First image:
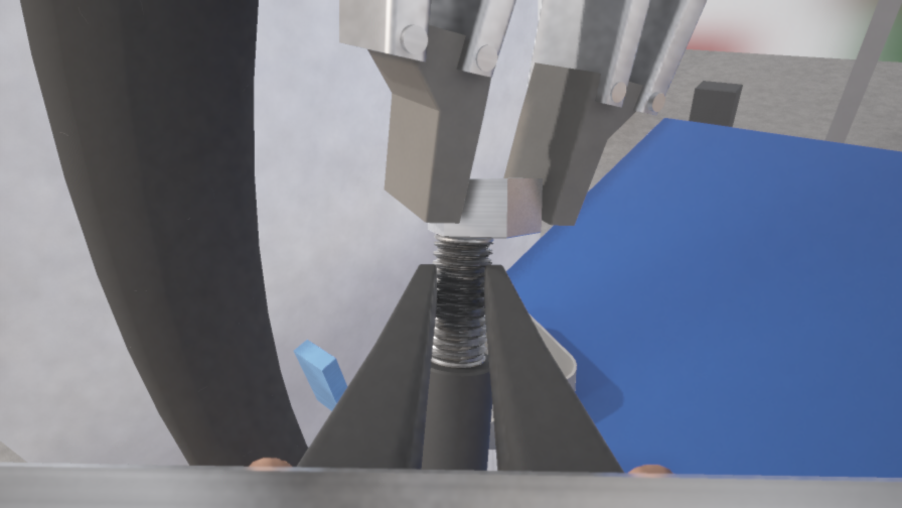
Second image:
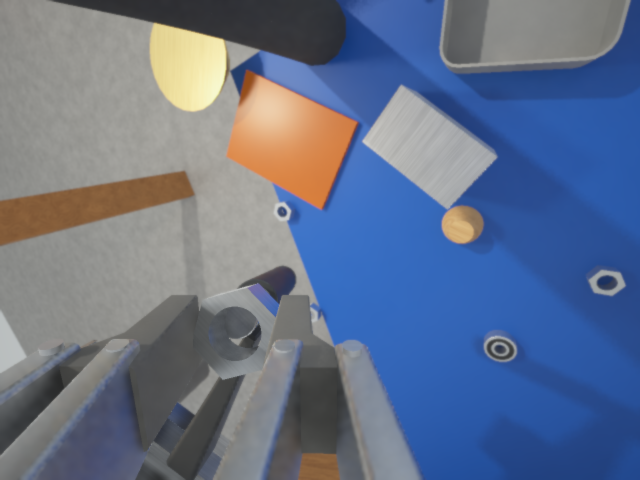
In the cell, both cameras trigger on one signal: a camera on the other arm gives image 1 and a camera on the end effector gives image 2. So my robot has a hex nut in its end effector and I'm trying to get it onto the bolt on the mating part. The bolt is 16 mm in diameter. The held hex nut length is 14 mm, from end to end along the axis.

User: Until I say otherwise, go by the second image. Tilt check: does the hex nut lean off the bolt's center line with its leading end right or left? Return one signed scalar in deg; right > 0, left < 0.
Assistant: 4

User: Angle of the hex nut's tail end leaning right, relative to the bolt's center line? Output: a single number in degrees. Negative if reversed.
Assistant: -4

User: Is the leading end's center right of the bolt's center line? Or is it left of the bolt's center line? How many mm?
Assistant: right, 4.6 mm

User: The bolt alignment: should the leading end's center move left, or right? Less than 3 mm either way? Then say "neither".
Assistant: left

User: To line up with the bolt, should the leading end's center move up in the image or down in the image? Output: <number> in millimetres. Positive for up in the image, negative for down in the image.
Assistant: 1.8

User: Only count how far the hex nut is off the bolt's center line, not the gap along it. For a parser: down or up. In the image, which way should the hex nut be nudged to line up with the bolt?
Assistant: up

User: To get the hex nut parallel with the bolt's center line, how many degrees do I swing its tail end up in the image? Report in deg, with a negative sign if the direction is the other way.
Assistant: 0

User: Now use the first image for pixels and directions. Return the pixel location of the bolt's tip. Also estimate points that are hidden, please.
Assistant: (464, 235)

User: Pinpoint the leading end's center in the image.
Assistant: (483, 231)

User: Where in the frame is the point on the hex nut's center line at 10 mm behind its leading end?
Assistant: (483, 192)

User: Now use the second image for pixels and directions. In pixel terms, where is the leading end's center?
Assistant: (248, 323)

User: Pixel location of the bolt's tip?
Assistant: (235, 317)

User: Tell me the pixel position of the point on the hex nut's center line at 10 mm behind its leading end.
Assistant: (238, 330)

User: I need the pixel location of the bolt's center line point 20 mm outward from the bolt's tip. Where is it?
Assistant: (217, 332)

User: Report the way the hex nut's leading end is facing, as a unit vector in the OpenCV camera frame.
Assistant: [0.08, 0.03, 1.00]

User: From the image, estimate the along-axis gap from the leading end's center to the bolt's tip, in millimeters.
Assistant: 1.2 mm

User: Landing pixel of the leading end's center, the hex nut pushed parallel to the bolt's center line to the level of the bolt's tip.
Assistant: (248, 323)

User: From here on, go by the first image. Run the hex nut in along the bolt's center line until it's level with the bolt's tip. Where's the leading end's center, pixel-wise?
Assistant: (482, 236)

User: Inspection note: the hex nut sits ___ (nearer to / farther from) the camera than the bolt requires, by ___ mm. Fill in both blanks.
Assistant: Farther from, 1.2 mm
